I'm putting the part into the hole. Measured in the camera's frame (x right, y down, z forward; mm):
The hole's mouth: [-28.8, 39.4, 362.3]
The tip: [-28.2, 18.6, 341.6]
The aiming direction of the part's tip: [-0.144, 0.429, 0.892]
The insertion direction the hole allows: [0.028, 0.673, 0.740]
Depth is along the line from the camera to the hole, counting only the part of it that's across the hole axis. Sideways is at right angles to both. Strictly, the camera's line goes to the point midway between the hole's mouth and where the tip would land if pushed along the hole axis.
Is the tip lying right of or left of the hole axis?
right

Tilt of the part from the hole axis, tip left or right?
left

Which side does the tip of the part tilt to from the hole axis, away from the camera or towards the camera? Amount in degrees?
18.0° away

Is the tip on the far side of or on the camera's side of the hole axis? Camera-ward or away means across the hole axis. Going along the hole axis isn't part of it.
far side
